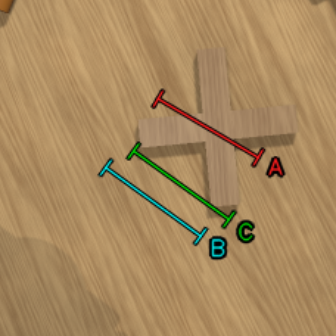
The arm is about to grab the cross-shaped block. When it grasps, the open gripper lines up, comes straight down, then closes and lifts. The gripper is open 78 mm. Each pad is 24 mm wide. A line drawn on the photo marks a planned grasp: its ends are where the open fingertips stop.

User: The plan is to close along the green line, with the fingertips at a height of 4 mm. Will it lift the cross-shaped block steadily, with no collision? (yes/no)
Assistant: no
